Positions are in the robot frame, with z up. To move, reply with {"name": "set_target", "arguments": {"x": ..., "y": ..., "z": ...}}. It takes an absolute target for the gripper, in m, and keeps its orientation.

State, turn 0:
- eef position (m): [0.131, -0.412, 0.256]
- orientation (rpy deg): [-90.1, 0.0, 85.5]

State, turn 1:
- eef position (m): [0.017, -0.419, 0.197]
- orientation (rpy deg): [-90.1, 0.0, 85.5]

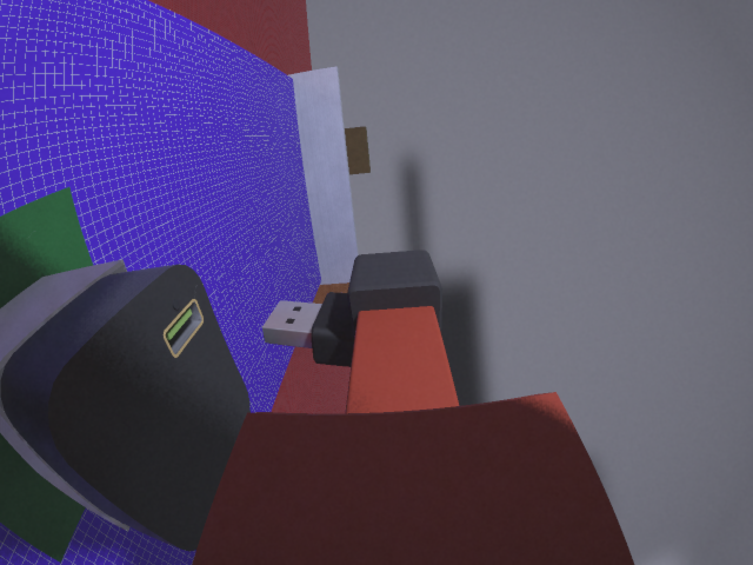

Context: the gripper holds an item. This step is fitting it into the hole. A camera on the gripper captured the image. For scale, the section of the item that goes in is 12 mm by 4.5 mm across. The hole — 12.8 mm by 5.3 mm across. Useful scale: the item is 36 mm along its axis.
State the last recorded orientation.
[-90.1, 0.0, 85.5]
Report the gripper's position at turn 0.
[0.131, -0.412, 0.256]
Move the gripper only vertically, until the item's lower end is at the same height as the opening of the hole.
{"name": "set_target", "arguments": {"x": 0.017, "y": -0.419, "z": 0.183}}
